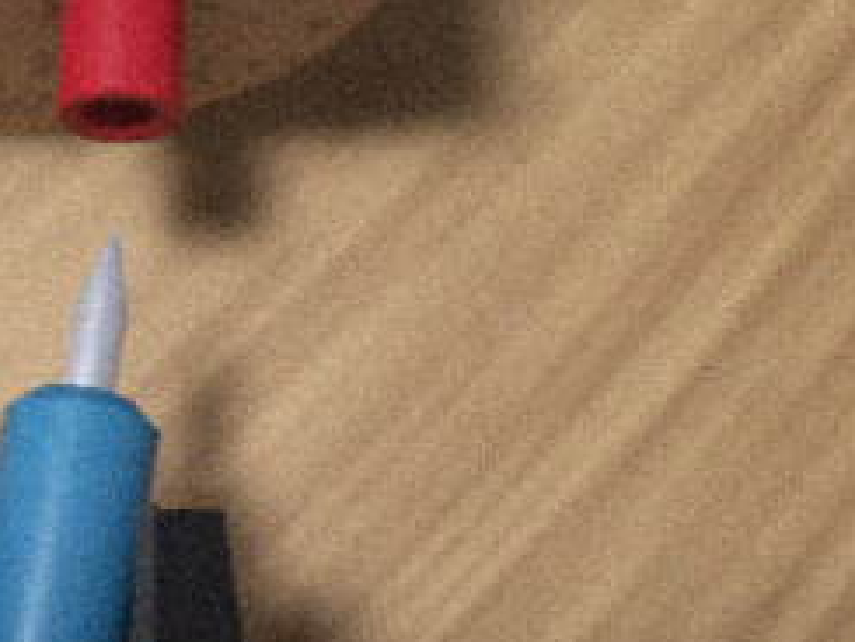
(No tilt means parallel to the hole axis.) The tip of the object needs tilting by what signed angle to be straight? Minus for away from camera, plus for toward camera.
+4°
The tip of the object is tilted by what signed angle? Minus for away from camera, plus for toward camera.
-4°
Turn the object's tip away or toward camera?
toward
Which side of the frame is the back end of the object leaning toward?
Left
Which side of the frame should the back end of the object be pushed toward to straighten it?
Right
